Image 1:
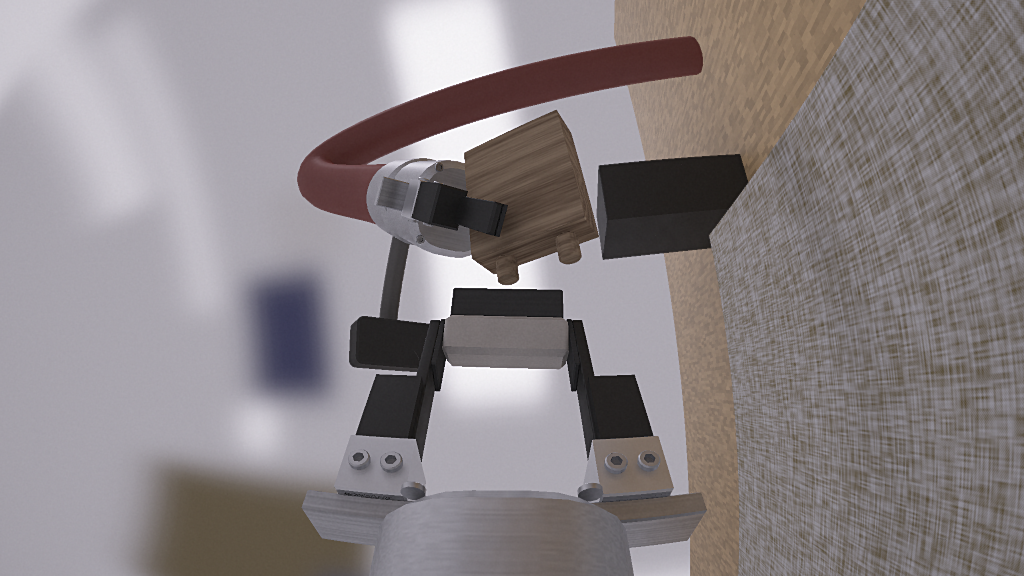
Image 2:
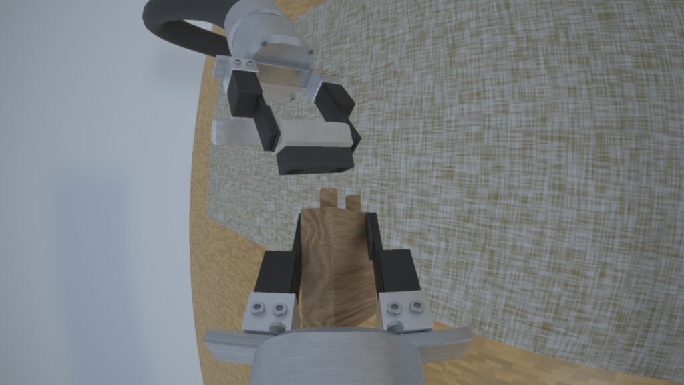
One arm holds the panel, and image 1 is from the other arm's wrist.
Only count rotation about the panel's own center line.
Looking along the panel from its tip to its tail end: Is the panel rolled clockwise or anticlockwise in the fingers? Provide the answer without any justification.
clockwise

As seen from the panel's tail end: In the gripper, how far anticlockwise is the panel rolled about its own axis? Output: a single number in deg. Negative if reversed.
29

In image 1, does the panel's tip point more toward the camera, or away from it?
toward

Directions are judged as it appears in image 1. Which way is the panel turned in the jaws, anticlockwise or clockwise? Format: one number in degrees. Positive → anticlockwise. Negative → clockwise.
-29
